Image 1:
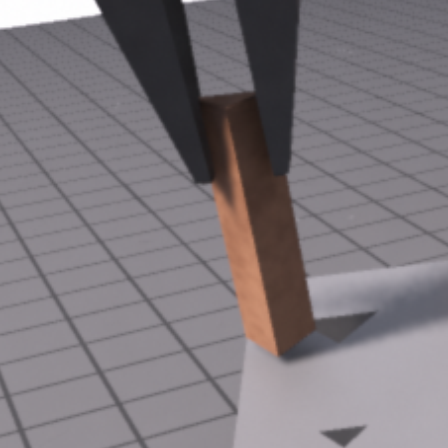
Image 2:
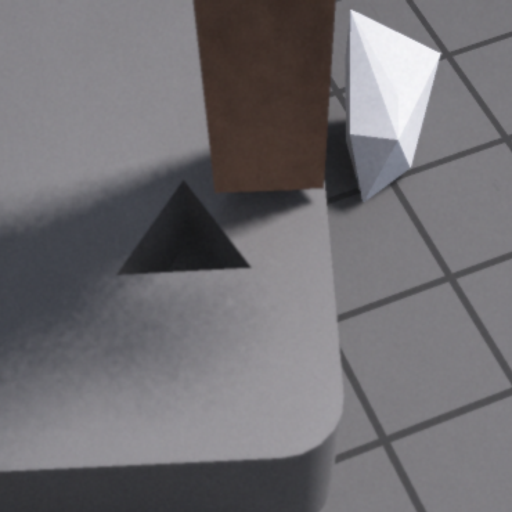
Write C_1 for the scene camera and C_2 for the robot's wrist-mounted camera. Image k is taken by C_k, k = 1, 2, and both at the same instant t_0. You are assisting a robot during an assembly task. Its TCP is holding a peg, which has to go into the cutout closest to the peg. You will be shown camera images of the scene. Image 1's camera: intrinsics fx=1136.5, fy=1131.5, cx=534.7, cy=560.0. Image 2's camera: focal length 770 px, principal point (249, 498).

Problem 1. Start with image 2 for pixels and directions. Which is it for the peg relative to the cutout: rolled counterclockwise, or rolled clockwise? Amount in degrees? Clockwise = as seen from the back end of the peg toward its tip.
Clockwise, 1°
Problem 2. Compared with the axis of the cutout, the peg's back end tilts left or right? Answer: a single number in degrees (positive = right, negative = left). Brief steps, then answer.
Tip at (268, 168)
20 mm back along its center line: (265, 50)
If it were straight, that would be at (265, 50)
The difference has a component of 0.0 px left
At about 7.72 px/mm, that's 0.0 / 7.72 = 0.0 mm
Its back end leans asin(0.0 / 20) = 0° that way
So: 0
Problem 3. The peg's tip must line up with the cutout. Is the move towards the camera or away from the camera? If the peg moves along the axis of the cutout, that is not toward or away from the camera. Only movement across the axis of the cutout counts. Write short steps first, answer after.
Image 2: tip at (268, 168), cutout at (183, 239)
Image 1: tip at (280, 342), cutout at (338, 324)
Let g be the gap along the axis, d the offset away from image 2's camera, and s the offset to the right in image 2
s ≈ 13.9 mm
In image 2 it looks 8.2 mm out along the axis: 0.65 g + 0.76 d - 0.07 s = 8.2
In image 1 it looks -2.1 mm out along the axis: 0.93 g - 0.36 d = -2.1
Solving: g = 1.8 mm, d = 10.5 mm
So: Towards
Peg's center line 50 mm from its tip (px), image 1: (233, 119)
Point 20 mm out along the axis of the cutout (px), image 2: (164, 133)
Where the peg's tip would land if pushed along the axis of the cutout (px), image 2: (268, 177)
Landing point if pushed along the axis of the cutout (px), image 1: (282, 349)
